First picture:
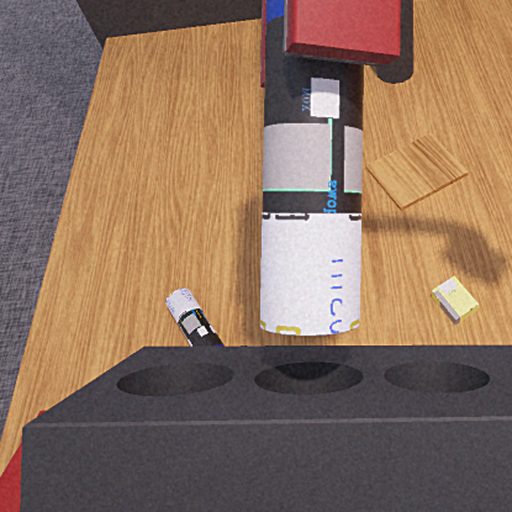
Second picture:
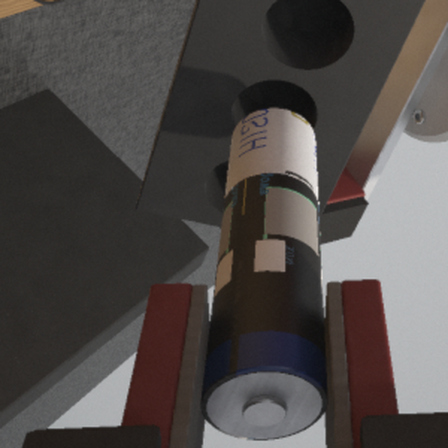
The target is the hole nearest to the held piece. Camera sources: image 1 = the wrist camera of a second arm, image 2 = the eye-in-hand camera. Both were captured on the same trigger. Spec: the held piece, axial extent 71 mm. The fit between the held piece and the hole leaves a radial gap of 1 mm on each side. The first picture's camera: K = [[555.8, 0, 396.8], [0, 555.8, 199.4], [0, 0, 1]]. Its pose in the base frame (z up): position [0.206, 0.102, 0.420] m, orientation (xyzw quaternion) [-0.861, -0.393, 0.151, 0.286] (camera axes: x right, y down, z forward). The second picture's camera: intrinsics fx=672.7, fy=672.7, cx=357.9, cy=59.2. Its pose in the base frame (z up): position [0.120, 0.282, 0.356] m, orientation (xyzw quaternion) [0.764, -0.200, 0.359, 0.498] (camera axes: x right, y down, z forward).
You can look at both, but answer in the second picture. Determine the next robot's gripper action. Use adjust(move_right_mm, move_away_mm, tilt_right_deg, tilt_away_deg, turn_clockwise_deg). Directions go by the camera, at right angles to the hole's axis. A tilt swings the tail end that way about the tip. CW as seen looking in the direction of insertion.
adjust(0.0, 0.0, 0, 0, 0)
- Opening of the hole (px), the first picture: (309, 376)
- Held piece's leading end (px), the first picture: (310, 325)
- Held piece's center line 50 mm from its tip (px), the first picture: (314, 92)
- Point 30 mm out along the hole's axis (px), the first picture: (312, 235)
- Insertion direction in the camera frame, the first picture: [-0.02, 1.00, -0.02]
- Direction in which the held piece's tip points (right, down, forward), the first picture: [-0.02, 1.00, -0.02]
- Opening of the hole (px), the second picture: (274, 115)
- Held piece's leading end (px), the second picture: (273, 141)
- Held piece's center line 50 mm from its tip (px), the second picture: (268, 305)
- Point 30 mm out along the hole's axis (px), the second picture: (272, 193)
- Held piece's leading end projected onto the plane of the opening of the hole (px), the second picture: (274, 115)
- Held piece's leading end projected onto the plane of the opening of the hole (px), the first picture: (309, 376)
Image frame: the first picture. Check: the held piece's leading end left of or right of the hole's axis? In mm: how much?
0.0 mm
